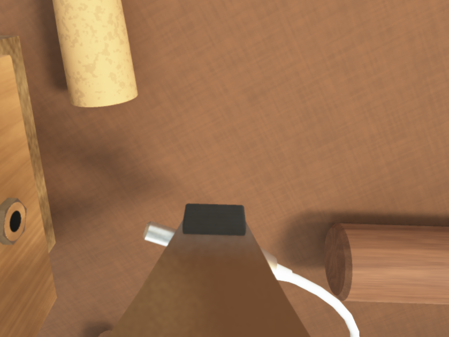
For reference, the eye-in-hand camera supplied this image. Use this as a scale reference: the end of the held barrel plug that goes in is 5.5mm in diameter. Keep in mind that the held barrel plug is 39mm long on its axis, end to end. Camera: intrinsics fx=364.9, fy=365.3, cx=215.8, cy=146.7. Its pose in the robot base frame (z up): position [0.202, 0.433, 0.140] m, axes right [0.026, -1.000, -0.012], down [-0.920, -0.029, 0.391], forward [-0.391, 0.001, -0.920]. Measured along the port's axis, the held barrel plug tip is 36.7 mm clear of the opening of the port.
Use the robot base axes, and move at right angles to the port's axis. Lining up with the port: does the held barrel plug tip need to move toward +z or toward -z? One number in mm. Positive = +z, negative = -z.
-0.1

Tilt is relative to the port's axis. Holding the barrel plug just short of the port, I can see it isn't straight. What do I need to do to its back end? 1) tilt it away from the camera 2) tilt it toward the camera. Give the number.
2

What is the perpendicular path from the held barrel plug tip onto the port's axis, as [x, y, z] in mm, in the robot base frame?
[1.4, 0.0, -0.1]

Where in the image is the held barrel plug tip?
(145, 229)

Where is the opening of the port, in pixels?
(15, 221)

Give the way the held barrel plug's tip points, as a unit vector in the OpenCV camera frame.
[-0.93, -0.34, -0.13]

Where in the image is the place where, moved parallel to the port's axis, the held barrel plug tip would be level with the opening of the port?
(16, 225)

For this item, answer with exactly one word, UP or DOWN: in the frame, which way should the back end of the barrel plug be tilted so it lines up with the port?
UP

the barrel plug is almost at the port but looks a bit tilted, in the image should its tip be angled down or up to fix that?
its tip should be angled down.

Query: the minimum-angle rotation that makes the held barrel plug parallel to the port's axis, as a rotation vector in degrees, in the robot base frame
[0, 0, 20]

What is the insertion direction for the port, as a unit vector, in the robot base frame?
[0.00, 1.00, 0.00]

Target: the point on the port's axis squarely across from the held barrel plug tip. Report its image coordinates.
(144, 225)

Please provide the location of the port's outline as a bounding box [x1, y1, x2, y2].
[9, 210, 21, 232]

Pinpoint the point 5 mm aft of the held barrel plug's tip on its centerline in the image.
(161, 234)
